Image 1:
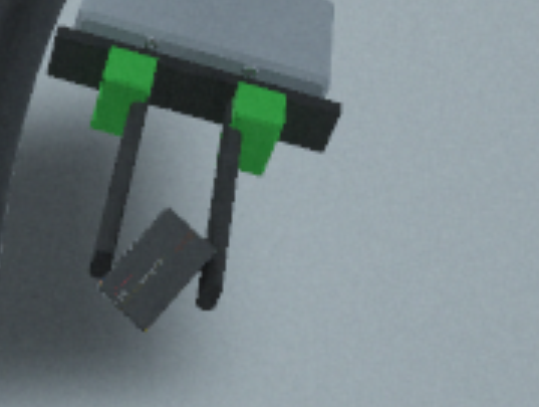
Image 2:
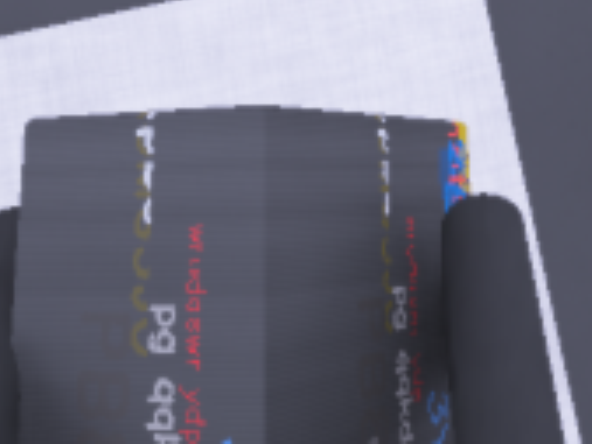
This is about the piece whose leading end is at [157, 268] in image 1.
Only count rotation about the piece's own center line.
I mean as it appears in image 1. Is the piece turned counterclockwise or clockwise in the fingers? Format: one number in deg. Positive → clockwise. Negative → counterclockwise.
27
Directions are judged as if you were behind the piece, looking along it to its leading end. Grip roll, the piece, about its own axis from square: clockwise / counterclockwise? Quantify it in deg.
27° counterclockwise
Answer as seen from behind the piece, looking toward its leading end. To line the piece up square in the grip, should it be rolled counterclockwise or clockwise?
clockwise
